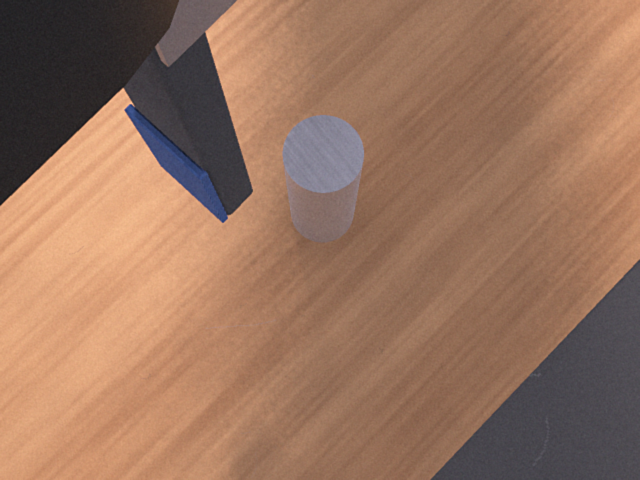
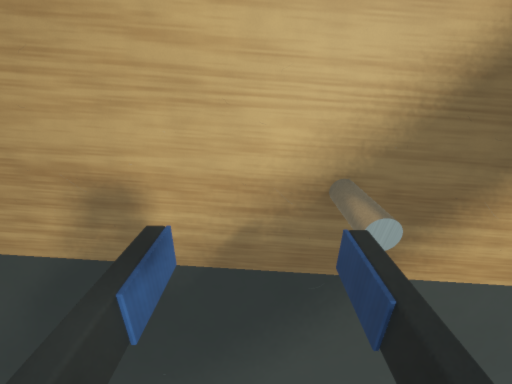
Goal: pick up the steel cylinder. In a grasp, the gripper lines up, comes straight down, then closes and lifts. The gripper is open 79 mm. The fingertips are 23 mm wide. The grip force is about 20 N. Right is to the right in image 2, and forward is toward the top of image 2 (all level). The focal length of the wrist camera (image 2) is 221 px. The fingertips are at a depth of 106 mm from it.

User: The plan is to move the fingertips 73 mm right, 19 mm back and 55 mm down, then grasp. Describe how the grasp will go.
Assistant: It's held firmly, and lifts cleanly.

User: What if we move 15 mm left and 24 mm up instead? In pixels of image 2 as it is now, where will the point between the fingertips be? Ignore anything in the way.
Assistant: [215, 286]

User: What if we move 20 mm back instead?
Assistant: [257, 279]

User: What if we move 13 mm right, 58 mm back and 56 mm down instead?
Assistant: [272, 263]

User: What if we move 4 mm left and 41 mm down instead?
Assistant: [251, 208]

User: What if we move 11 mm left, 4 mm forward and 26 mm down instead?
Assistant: [238, 213]

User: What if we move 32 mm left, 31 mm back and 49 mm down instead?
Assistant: [213, 240]

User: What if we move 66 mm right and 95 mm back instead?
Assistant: [359, 370]

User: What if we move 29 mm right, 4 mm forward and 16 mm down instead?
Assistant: [310, 223]
